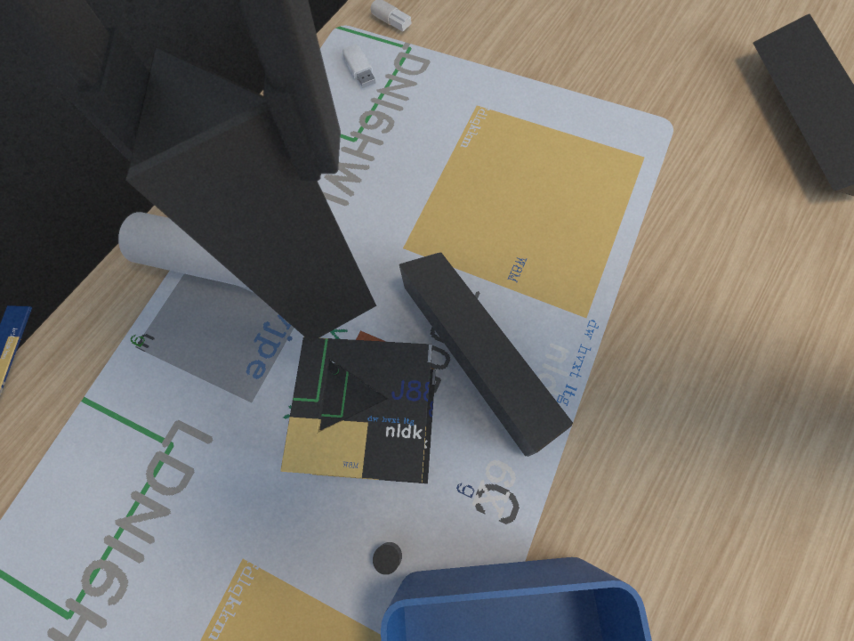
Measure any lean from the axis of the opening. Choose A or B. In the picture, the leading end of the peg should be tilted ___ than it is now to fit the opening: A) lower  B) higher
A

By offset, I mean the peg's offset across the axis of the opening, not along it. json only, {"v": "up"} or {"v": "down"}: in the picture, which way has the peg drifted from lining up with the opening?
{"v": "up"}

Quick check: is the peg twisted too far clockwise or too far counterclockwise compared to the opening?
counterclockwise

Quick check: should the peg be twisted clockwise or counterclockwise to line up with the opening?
clockwise

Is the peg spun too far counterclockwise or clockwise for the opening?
Counterclockwise
